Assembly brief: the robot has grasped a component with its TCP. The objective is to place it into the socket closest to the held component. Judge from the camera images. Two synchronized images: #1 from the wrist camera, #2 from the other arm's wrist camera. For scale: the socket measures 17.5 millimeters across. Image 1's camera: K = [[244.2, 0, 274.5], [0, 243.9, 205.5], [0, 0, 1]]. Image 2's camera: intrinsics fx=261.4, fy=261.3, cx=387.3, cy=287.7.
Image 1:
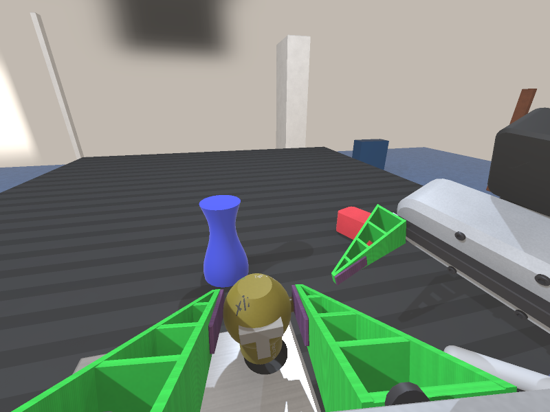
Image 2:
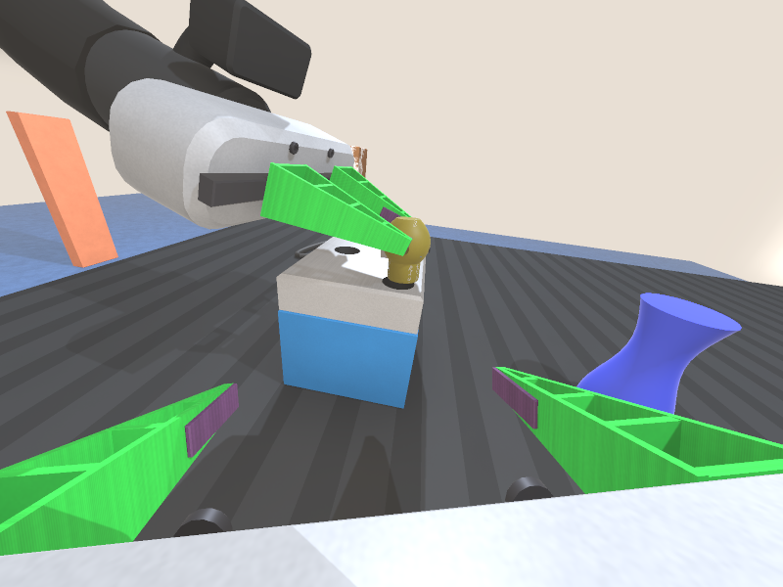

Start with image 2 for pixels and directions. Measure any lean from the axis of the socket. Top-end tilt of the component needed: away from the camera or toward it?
The top end needs tilting 3° toward the camera.
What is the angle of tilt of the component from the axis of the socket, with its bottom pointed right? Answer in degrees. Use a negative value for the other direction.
3
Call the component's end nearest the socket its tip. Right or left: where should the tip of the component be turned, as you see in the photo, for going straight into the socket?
left
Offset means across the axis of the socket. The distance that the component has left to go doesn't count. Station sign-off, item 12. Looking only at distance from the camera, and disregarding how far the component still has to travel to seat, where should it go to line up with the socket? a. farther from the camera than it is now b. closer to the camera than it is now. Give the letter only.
b
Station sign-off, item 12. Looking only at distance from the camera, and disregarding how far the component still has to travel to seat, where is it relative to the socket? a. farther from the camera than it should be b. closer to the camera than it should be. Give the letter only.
a
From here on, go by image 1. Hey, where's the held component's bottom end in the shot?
(261, 343)
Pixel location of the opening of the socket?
(265, 351)
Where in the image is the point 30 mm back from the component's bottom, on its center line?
(255, 288)
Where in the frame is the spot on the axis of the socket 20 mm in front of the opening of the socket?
(264, 314)
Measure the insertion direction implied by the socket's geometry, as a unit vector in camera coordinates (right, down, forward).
[0.00, 0.92, 0.39]
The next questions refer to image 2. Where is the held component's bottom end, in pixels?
(402, 278)
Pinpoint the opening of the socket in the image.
(398, 282)
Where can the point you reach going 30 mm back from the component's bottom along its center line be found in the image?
(408, 221)
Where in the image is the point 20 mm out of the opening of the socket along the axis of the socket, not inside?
(403, 246)
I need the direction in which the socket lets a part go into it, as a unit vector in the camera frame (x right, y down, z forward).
[-0.11, 0.90, 0.43]
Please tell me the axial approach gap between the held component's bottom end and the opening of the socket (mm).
2 mm
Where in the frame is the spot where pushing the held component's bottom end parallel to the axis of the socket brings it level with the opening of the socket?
(402, 282)
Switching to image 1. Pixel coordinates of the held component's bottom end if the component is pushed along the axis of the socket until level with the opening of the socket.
(261, 347)
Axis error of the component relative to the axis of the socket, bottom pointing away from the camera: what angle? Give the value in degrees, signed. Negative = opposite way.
3
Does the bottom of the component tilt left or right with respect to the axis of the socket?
right
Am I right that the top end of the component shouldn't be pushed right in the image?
No
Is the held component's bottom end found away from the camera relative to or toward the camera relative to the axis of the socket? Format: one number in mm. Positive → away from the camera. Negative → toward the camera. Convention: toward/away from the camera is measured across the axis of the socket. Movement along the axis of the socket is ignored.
2
